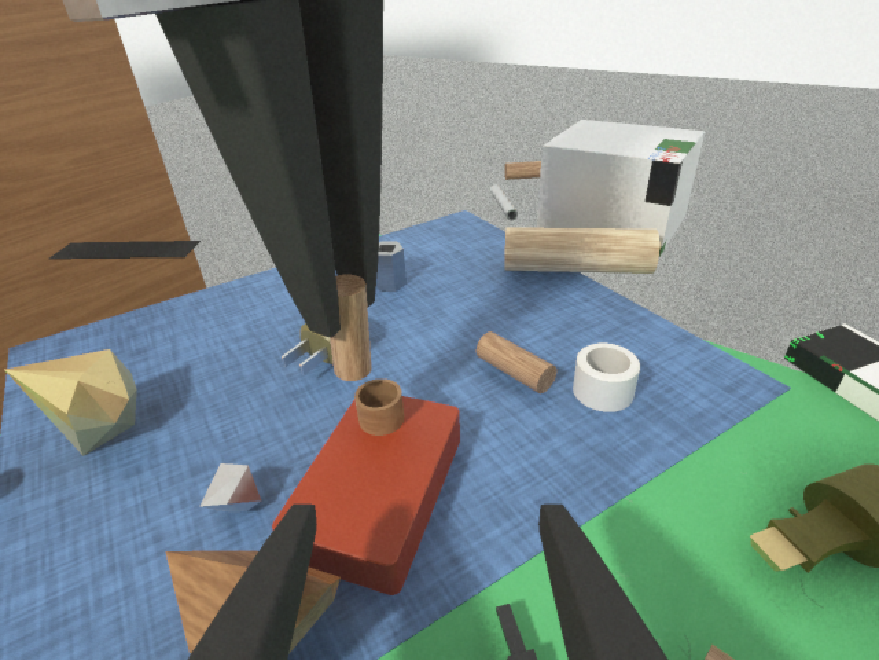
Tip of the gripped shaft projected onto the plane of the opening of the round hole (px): [355, 385]
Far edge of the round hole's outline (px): [375, 381]
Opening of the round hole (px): [378, 393]
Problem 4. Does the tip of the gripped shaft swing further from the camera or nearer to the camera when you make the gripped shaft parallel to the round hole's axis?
Nearer
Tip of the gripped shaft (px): [352, 368]
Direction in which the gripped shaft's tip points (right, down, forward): [-0.01, 0.81, 0.59]
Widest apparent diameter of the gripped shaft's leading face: 37 px
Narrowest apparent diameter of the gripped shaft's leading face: 24 px
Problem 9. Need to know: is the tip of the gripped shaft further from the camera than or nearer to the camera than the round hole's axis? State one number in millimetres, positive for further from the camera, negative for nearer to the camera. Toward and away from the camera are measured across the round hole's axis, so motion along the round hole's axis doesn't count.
8
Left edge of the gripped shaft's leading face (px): [334, 370]
